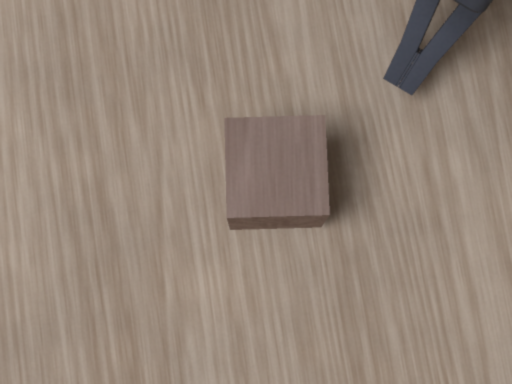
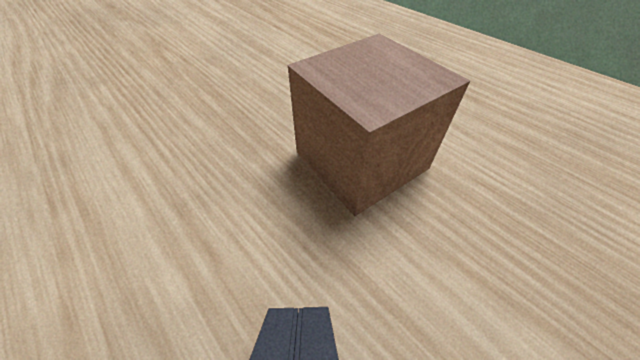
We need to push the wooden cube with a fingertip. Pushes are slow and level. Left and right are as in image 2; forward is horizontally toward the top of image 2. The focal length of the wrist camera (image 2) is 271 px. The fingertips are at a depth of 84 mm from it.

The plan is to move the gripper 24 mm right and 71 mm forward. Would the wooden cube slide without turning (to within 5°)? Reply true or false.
false

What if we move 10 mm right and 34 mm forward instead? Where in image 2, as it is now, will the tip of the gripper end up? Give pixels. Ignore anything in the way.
(329, 225)

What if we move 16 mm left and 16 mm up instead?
(235, 309)

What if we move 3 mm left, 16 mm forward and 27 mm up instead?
(282, 234)
